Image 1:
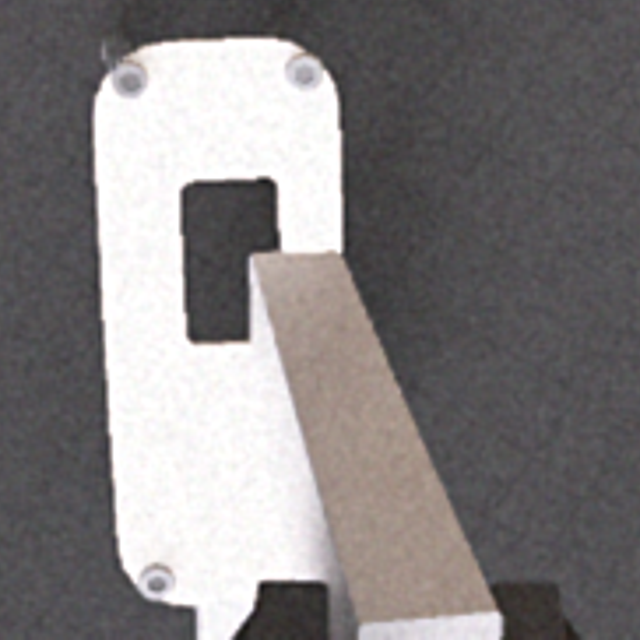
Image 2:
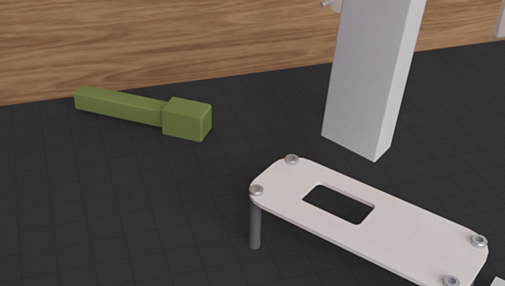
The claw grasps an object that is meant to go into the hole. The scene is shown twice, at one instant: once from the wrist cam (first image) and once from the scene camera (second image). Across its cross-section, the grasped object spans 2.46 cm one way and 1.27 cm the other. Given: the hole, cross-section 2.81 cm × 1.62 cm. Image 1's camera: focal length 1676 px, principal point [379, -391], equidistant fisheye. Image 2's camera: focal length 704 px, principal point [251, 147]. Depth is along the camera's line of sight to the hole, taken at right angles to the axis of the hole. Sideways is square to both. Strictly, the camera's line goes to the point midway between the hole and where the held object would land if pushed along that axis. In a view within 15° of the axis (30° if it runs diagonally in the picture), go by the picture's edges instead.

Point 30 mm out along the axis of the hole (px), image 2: [345, 142]
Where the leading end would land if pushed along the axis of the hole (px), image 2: [347, 198]
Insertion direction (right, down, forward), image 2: [-0.02, 0.81, 0.58]
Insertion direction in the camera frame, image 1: [-0.22, 0.10, 0.97]

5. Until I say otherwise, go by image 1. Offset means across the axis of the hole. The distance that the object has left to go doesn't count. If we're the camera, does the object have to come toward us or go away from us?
toward us

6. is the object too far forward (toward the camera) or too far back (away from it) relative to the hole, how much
too far back, 3.8 mm
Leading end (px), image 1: [295, 330]
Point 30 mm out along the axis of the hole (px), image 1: [262, 321]

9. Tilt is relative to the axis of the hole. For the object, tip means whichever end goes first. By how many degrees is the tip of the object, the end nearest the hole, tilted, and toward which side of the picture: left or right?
4.8° to the right

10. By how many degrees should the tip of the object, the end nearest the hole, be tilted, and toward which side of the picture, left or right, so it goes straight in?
4.8° to the left

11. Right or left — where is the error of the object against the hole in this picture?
Right

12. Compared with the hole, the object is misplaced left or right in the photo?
Right
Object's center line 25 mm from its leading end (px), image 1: [319, 406]
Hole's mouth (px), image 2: [337, 202]
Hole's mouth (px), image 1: [232, 262]
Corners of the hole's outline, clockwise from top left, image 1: [177, 180], [280, 175], [286, 341], [185, 348]

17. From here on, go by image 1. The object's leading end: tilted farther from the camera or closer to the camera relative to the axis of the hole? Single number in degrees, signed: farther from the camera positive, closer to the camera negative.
-3.0

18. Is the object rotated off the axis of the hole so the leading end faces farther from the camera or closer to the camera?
Closer
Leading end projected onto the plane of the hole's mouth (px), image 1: [263, 272]

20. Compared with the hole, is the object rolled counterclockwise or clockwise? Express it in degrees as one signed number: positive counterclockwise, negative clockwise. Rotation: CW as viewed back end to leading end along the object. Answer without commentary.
-1.3

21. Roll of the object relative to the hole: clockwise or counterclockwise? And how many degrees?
1.3° clockwise
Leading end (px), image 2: [355, 140]

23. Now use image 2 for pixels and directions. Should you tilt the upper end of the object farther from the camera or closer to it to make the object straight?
farther

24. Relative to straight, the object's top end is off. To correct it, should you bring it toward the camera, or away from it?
away
